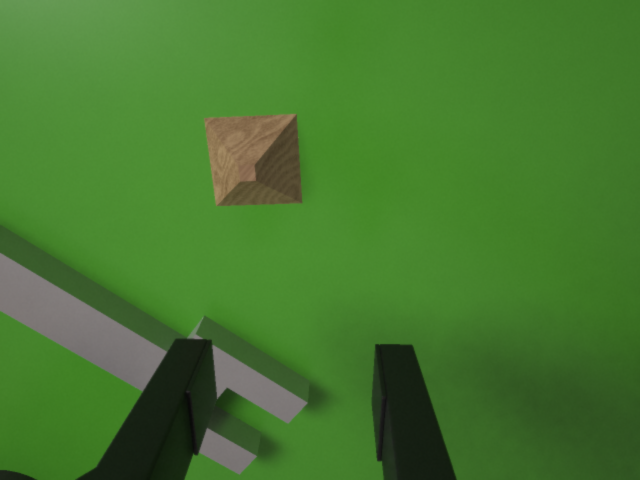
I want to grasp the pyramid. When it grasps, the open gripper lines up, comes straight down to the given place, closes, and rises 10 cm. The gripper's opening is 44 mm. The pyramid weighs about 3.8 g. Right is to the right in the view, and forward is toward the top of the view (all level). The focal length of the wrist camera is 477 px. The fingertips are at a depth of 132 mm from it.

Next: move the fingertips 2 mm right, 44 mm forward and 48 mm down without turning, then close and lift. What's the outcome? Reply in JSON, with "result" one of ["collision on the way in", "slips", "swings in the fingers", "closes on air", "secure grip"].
{"result": "collision on the way in"}

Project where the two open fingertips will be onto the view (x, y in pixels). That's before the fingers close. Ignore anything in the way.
[242, 172] and [373, 175]

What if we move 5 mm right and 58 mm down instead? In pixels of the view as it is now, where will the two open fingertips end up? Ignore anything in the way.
[263, 275] and [376, 277]

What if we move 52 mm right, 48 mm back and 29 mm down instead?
[383, 428] and [503, 432]

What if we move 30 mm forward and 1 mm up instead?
[203, 275] and [378, 279]

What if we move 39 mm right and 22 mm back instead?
[352, 433] and [504, 437]
